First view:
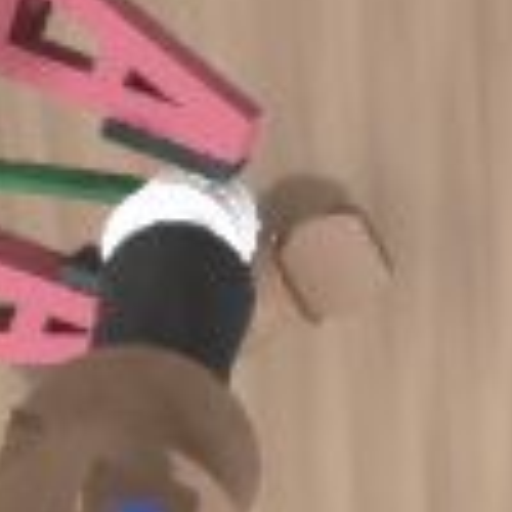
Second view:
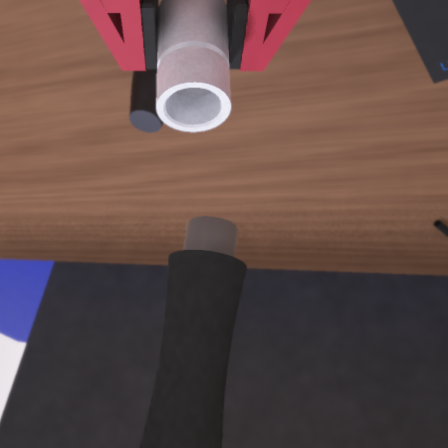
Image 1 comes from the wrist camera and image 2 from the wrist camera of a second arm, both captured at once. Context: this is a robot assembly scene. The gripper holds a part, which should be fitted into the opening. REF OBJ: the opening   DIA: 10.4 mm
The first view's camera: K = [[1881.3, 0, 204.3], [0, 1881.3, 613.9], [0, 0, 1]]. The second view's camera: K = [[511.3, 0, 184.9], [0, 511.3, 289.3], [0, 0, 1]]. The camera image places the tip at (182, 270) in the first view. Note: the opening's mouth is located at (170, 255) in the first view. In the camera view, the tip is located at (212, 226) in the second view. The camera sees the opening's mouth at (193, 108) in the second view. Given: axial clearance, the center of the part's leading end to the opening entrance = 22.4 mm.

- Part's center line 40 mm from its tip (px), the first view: (135, 456)
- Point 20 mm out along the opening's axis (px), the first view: (142, 288)
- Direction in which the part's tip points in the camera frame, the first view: [0.07, -0.49, 0.87]
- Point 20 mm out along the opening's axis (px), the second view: (194, 205)
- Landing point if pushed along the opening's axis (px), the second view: (210, 119)
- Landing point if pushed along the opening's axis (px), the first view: (209, 235)
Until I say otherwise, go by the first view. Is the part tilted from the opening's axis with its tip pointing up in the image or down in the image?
Up
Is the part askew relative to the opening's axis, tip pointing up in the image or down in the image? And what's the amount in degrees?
Up, 10°
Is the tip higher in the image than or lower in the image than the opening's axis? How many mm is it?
Higher, 2.1 mm
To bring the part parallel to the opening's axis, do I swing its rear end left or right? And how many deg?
Left, 2°
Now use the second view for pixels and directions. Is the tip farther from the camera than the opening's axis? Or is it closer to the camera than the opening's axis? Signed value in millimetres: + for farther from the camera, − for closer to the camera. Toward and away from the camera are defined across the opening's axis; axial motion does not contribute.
+3.2
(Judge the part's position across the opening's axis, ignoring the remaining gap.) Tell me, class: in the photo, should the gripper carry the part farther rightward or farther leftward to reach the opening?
It should carry it farther leftward.
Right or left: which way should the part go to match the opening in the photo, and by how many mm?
Left, 3.1 mm
